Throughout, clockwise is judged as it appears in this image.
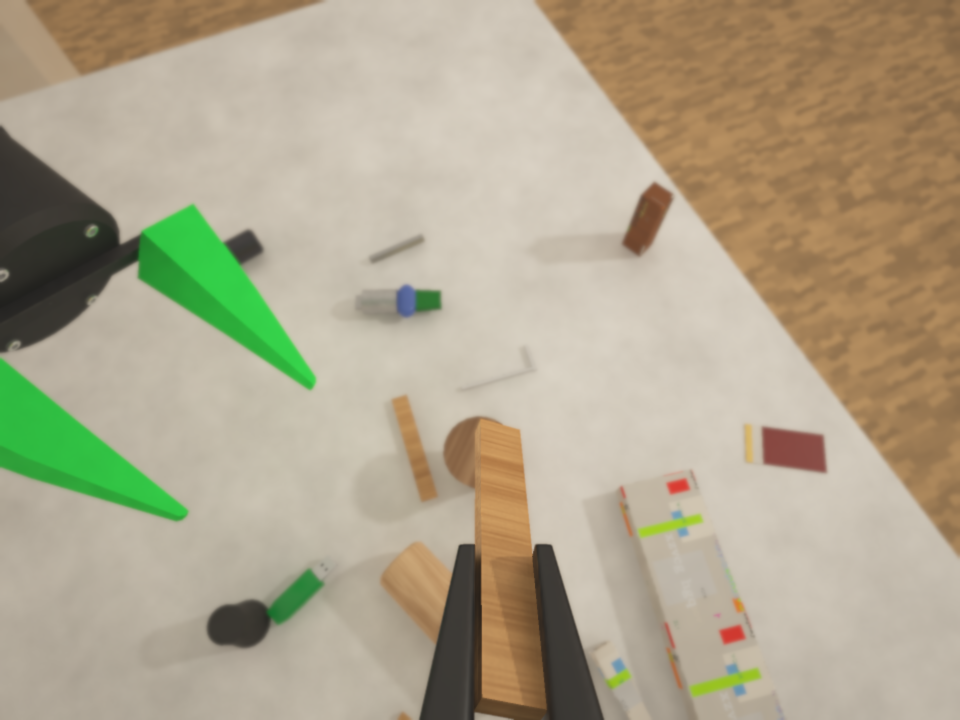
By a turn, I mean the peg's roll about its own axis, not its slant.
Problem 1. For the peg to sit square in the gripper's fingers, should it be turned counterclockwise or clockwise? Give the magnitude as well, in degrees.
counterclockwise, 19°

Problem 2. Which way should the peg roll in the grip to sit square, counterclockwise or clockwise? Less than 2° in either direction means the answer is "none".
counterclockwise

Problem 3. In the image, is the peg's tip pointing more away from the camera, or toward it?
away
